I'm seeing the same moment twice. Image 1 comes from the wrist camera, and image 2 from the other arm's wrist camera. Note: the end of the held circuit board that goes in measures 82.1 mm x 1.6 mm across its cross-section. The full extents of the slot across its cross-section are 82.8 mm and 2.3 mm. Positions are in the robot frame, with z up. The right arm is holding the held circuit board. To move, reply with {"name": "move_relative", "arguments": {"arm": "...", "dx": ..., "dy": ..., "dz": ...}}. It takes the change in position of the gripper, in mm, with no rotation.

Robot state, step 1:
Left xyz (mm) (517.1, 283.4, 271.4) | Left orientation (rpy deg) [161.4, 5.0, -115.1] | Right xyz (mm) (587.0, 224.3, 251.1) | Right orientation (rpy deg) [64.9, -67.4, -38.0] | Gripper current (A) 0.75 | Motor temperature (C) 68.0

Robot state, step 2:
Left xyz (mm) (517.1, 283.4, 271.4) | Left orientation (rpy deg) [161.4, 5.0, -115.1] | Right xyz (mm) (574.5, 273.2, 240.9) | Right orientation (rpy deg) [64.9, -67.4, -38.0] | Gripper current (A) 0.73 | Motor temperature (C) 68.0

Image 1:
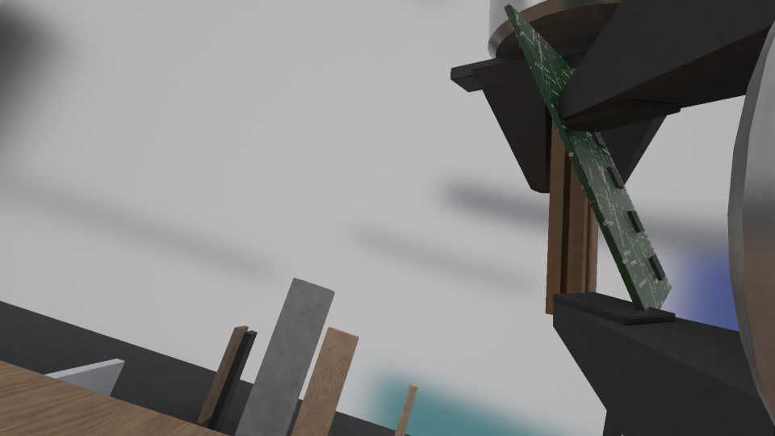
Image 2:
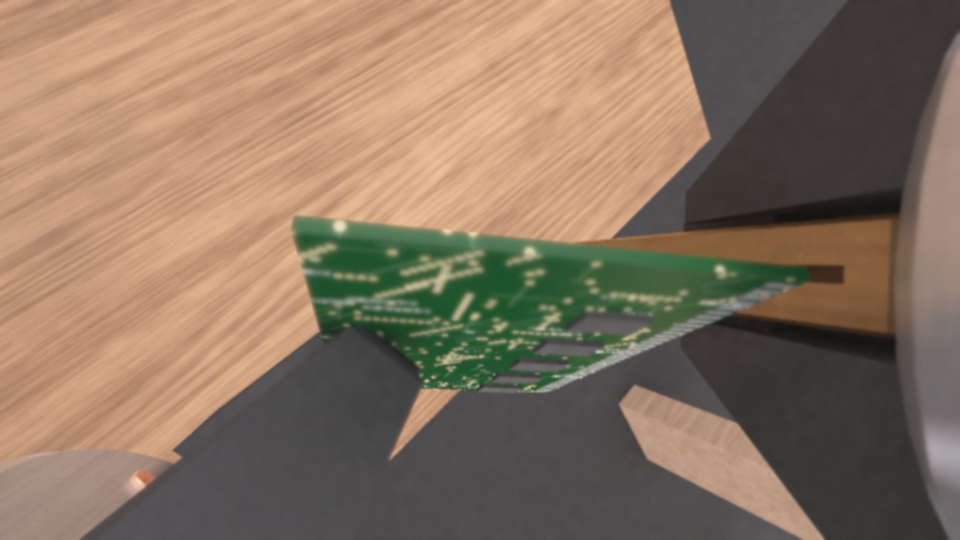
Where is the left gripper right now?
(517.1, 283.4, 271.4)
